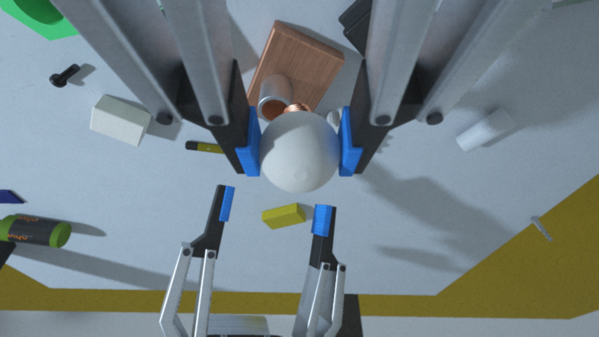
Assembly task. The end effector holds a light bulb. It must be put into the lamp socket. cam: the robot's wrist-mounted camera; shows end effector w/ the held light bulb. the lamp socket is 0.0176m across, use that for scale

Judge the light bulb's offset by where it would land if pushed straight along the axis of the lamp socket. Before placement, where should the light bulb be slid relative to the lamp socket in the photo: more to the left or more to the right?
It should be slid more to the left.

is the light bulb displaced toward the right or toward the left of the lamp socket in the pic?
toward the right

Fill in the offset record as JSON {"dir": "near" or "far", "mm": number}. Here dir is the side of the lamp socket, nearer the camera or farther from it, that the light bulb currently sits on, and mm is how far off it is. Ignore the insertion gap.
{"dir": "near", "mm": 16}

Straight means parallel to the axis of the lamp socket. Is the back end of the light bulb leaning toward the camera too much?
Yes

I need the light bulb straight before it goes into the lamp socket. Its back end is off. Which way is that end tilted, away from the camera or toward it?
Toward the camera.
